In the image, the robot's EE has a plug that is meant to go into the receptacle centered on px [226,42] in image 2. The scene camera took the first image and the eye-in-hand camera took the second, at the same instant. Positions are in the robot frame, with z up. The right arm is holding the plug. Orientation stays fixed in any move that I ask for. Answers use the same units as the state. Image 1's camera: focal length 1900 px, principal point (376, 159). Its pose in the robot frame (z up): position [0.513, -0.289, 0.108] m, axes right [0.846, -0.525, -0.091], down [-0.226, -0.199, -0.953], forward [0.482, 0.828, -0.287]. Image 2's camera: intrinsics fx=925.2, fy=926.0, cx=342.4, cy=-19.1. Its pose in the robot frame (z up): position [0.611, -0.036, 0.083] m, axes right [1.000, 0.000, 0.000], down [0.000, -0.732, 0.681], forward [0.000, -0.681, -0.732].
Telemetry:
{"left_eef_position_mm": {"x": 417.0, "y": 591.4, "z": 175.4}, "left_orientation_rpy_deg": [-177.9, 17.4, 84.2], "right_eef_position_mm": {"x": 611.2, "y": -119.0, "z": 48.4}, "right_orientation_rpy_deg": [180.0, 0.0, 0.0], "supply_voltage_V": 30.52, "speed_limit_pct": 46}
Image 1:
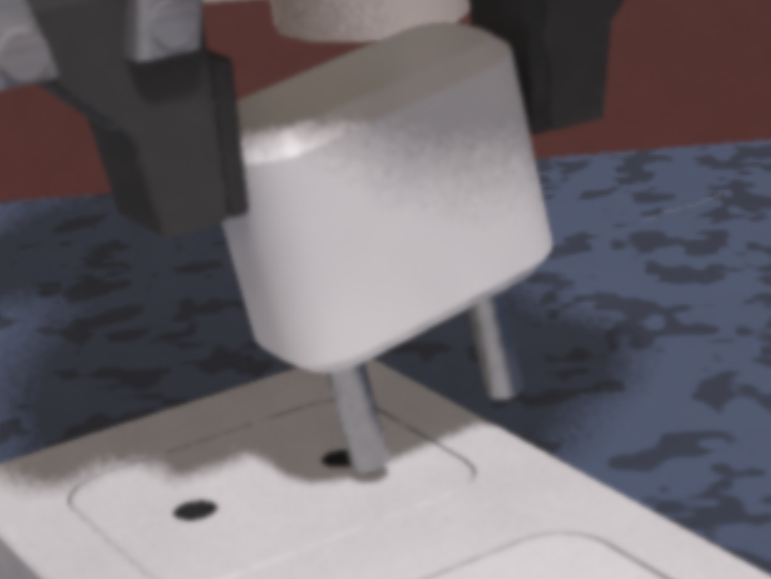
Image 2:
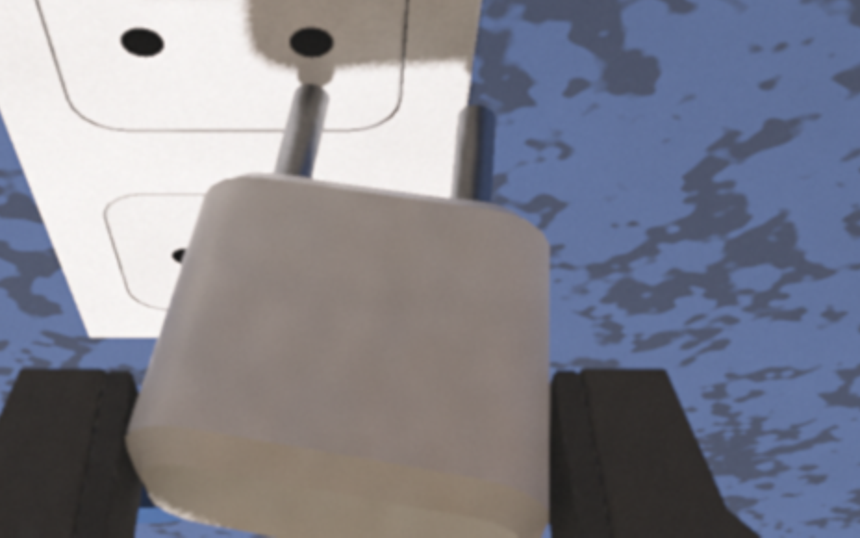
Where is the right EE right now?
{"x": 611.2, "y": -119.0, "z": 48.4}
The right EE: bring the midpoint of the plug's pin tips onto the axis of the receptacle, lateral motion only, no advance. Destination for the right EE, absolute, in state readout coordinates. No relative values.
{"x": 592.3, "y": -112.2, "z": 48.4}
